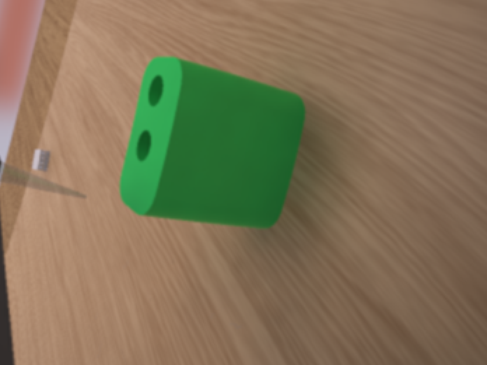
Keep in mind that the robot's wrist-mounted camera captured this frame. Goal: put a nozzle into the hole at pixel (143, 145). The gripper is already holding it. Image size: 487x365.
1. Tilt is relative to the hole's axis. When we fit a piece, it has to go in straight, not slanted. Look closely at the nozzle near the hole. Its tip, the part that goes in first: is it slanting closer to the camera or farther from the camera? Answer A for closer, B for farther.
B

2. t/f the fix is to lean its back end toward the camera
false

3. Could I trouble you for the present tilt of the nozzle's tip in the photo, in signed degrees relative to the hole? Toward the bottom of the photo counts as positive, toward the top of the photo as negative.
+7°

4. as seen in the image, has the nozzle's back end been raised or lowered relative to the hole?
it's been raised.

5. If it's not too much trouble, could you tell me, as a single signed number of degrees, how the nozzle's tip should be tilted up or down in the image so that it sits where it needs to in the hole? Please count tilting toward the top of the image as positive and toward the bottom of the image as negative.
+7°

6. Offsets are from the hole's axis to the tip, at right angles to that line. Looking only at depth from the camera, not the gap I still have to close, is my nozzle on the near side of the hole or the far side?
It's on the far side.

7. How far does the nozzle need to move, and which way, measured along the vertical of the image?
19.8 mm toward the top

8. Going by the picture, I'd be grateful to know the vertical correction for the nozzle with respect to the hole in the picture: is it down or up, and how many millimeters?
Up, 19.8 mm

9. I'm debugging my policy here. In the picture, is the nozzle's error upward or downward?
Downward
